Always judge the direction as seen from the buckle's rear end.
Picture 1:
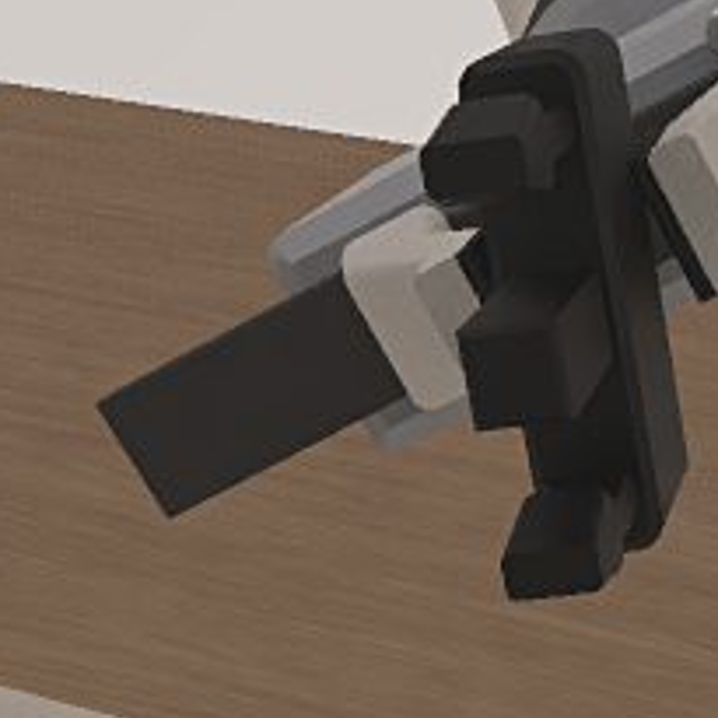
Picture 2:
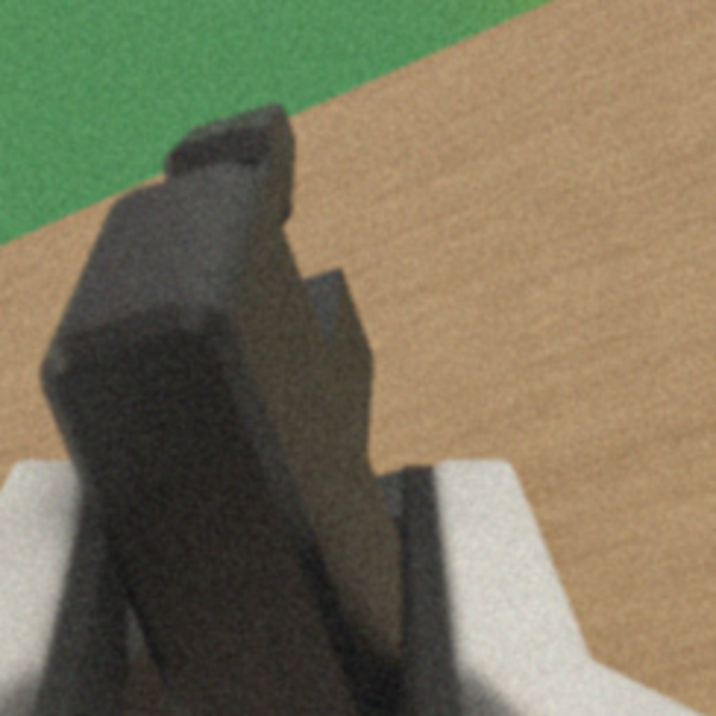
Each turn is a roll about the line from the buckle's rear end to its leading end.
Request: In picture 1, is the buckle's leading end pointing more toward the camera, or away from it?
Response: Toward

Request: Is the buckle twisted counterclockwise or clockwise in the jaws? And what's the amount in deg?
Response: Counterclockwise, 19°
